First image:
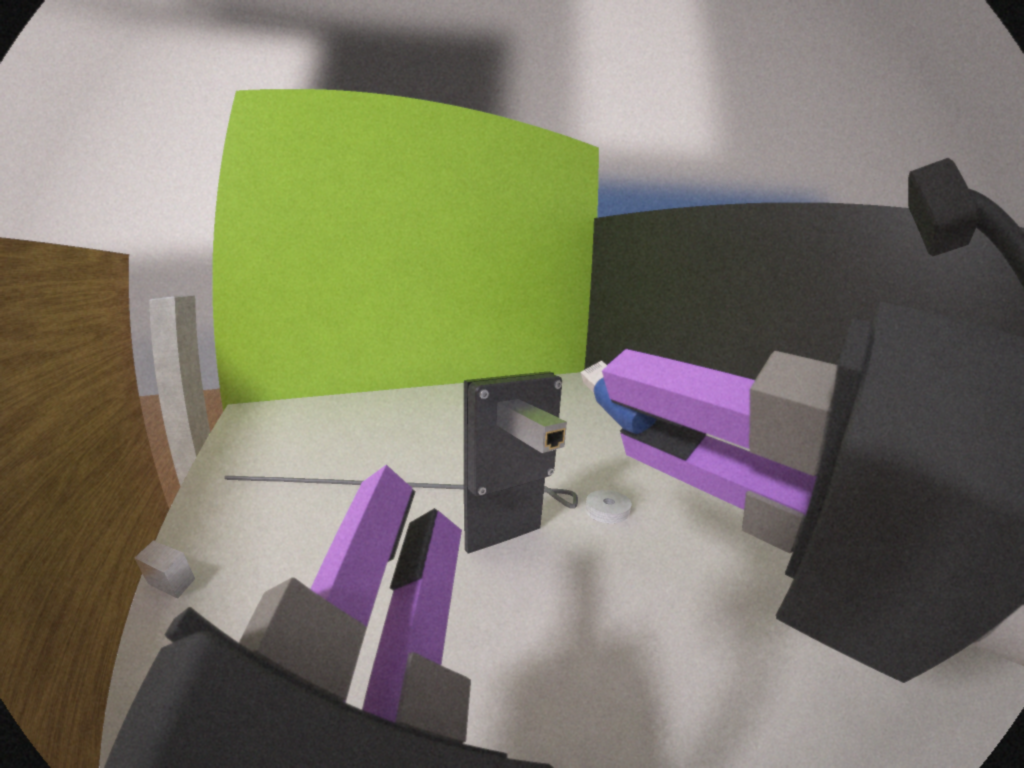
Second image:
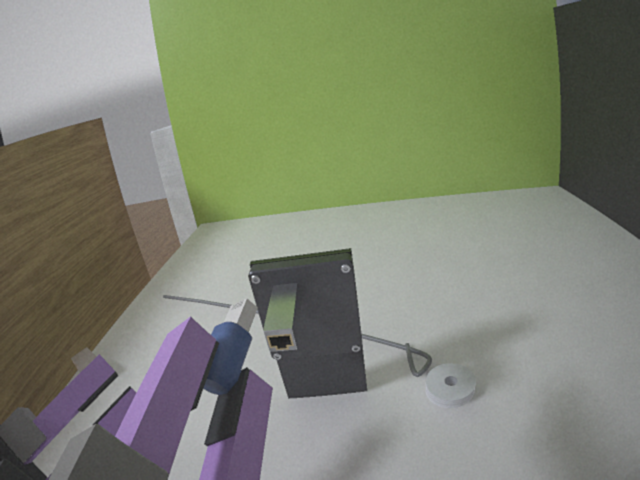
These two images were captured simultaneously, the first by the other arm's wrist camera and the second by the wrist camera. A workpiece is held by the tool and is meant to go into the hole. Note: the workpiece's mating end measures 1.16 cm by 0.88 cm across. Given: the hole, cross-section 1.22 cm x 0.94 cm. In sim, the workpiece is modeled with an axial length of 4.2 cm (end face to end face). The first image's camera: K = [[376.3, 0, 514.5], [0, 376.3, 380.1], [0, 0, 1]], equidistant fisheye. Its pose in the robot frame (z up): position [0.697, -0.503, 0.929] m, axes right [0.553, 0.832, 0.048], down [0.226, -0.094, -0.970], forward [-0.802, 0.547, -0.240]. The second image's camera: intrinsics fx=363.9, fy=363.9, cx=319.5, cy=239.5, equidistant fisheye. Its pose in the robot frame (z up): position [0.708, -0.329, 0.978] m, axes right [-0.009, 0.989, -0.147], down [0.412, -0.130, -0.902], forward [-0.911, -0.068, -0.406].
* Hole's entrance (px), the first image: (555, 437)
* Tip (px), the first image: (592, 371)
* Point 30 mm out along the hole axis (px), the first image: (592, 457)
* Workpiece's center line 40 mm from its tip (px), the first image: (642, 417)
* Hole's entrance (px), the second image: (280, 340)
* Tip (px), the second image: (244, 306)
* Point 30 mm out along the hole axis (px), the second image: (274, 378)
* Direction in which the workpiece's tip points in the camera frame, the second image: [0.18, -0.63, 0.75]
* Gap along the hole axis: 27.6 mm
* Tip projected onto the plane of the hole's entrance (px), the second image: (254, 275)
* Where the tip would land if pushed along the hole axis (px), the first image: (555, 360)
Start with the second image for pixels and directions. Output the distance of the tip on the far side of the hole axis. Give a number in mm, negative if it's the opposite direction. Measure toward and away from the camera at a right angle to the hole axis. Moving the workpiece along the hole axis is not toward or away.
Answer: -38.9
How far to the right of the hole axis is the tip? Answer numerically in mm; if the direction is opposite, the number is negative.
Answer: -21.4
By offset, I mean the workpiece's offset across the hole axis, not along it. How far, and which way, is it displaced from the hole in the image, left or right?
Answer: 21.4 mm left
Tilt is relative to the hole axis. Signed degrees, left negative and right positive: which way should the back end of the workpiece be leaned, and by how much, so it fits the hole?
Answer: +6°
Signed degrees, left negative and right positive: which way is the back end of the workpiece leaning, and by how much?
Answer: -6°
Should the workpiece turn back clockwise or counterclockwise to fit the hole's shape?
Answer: clockwise
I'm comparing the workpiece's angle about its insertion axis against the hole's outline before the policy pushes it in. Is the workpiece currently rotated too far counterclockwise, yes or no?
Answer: Yes.
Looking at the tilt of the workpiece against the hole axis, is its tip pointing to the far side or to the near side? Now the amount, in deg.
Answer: Near side, 18°
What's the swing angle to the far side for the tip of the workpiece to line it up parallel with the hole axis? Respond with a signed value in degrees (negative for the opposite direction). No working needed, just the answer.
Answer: +18
